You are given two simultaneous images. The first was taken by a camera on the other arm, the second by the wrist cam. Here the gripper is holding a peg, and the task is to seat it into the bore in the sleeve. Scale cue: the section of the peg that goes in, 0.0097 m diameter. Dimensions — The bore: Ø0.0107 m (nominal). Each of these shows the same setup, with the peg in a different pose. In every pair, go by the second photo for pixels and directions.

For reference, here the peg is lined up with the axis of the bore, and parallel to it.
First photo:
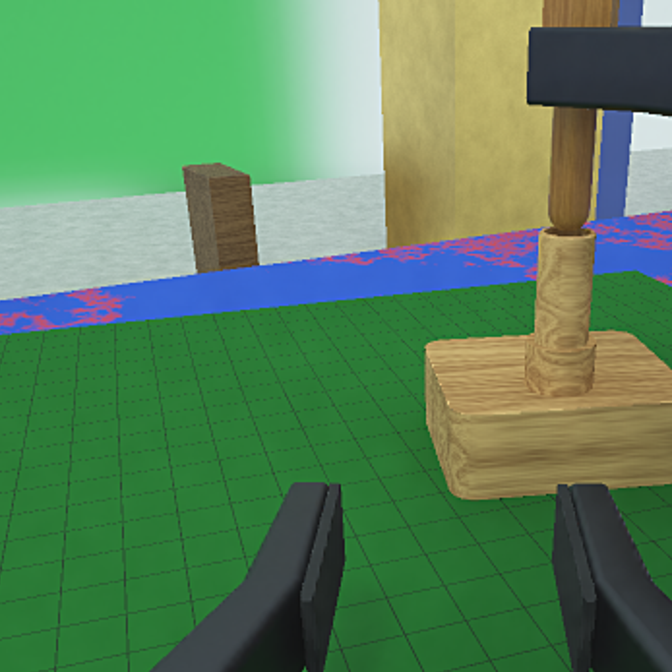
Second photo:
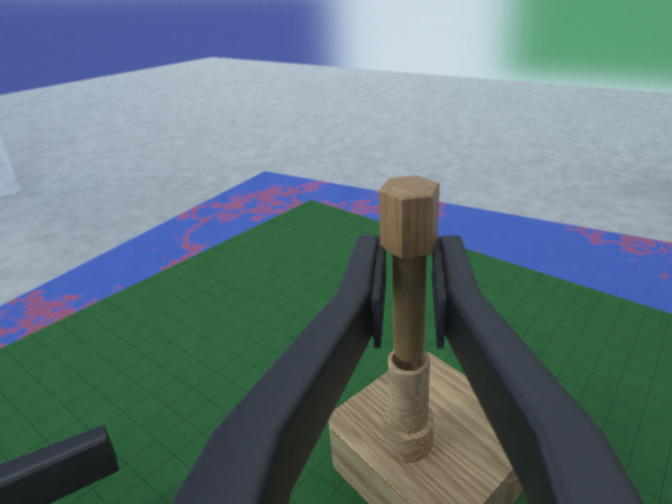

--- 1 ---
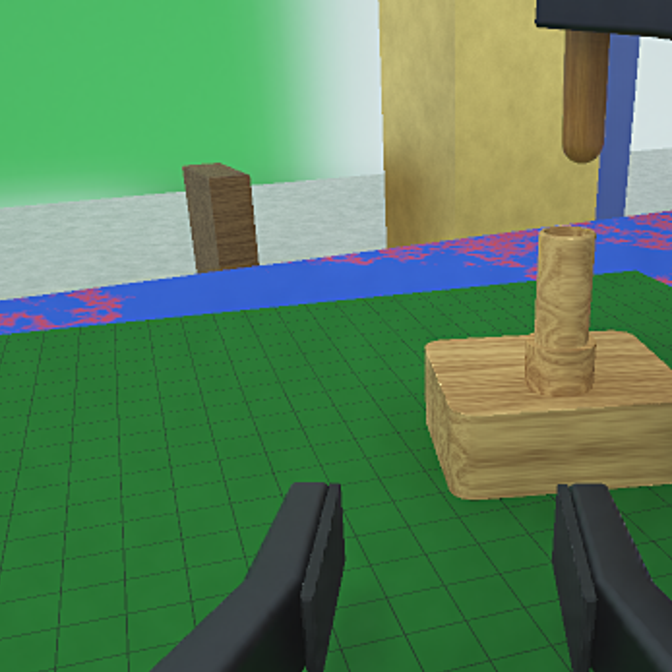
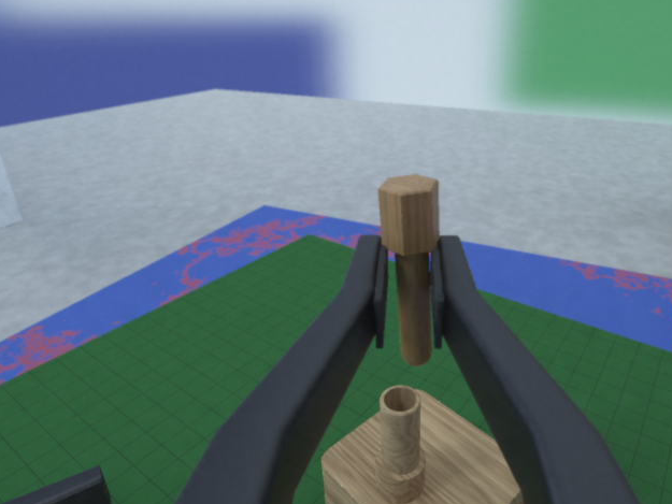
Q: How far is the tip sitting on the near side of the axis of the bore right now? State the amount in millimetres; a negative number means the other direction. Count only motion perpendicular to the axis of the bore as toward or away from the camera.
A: -0.3
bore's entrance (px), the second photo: (400, 399)
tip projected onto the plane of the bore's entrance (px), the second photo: (416, 398)

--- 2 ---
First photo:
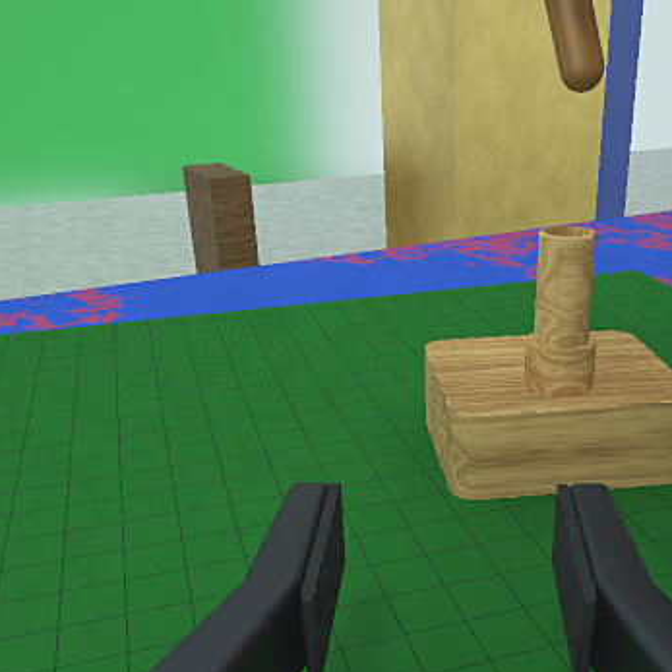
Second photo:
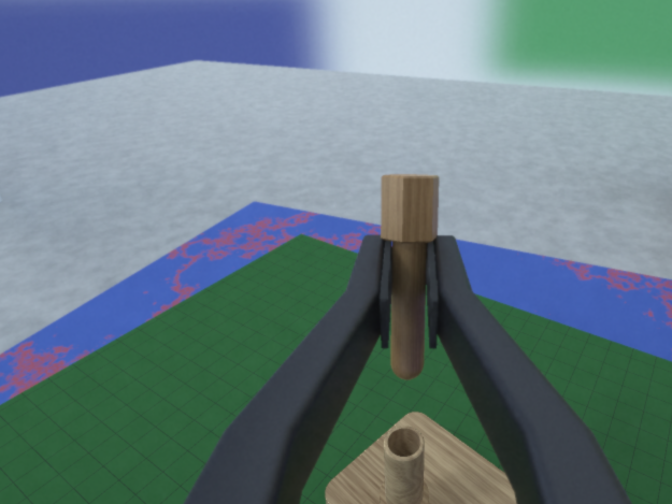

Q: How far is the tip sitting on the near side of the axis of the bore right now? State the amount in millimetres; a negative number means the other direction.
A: 2.1
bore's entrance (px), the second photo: (404, 442)
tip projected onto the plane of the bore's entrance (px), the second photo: (407, 447)

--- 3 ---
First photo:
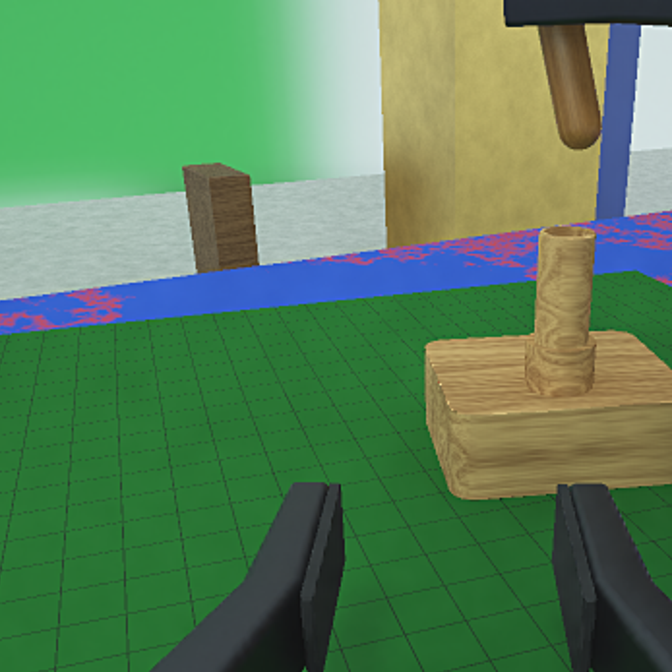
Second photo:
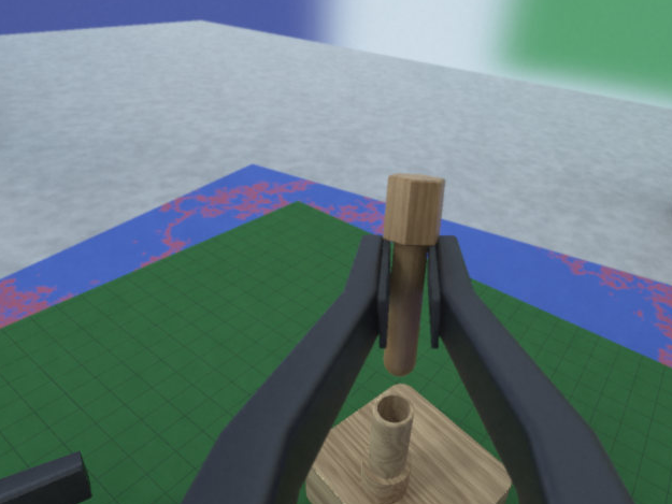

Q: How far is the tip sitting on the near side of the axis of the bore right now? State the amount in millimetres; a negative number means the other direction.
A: 2.9
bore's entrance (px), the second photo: (393, 408)
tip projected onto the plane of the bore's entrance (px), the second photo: (393, 416)

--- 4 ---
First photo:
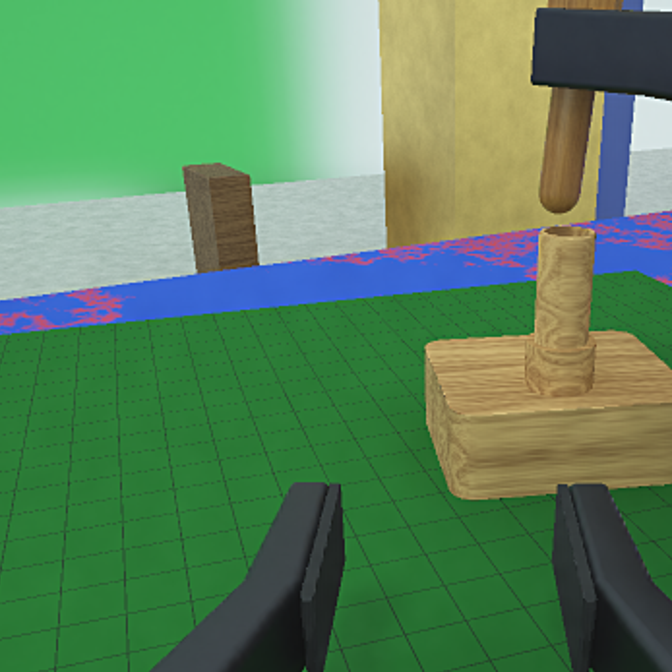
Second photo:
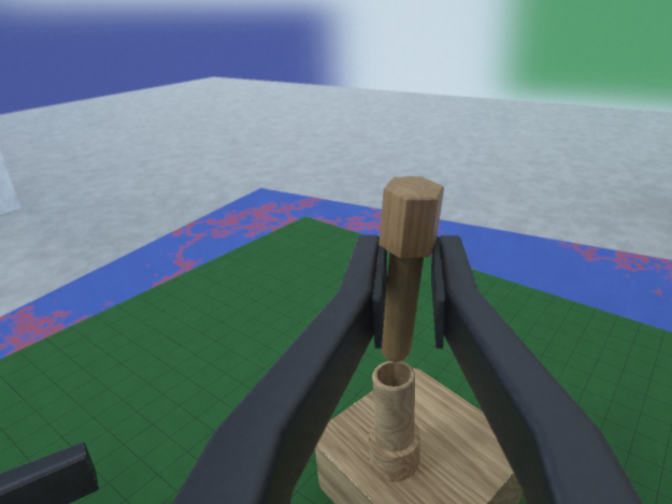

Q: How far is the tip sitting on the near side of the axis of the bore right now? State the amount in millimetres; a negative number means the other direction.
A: -3.4
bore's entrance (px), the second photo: (393, 374)
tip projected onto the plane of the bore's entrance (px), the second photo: (395, 366)

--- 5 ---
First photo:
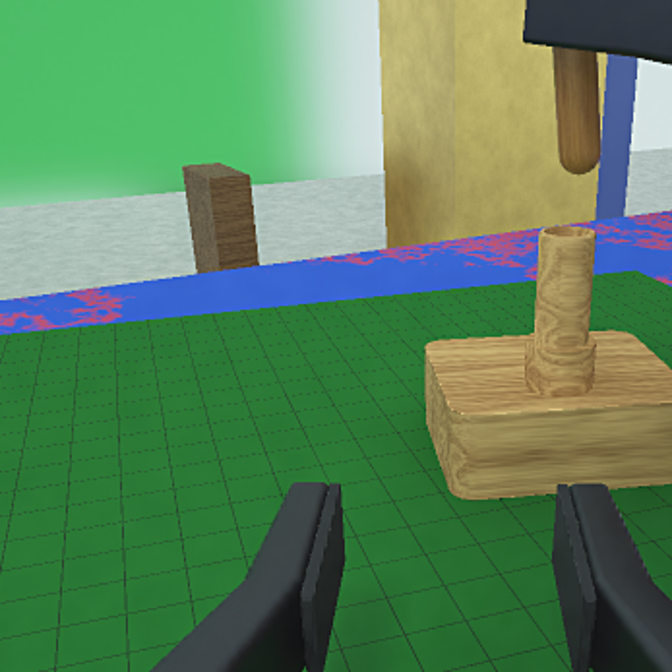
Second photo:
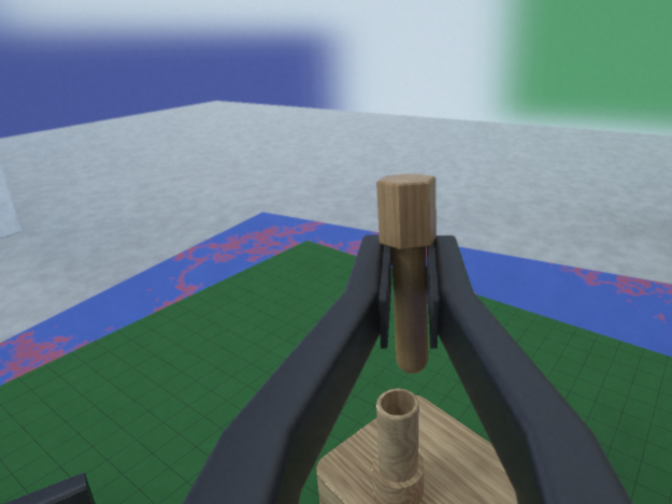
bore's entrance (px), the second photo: (397, 402)
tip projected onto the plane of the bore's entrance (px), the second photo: (412, 402)
